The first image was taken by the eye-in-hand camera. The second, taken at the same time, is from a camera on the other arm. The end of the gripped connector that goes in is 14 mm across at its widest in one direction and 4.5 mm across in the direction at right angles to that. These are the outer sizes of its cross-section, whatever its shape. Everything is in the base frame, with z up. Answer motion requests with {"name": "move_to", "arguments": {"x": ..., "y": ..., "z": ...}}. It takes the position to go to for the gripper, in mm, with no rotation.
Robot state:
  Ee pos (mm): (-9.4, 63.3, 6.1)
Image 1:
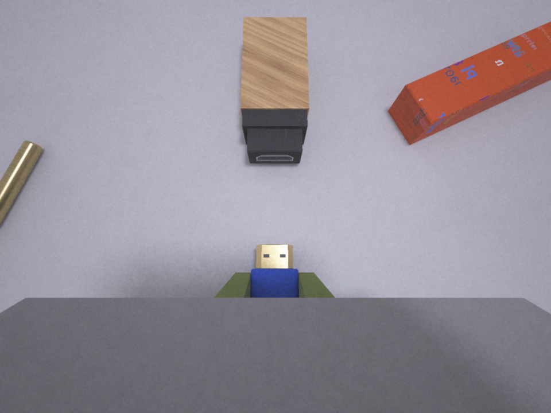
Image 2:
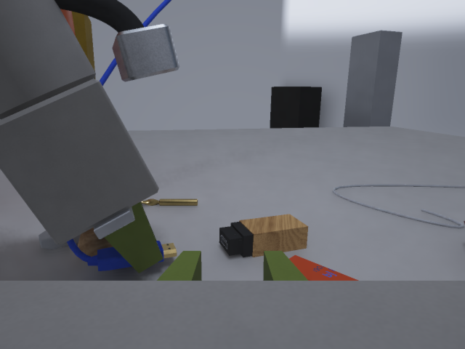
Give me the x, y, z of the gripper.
(-9.4, 63.3, 6.1)

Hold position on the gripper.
{"name": "move_to", "arguments": {"x": -9.4, "y": 63.3, "z": 6.1}}
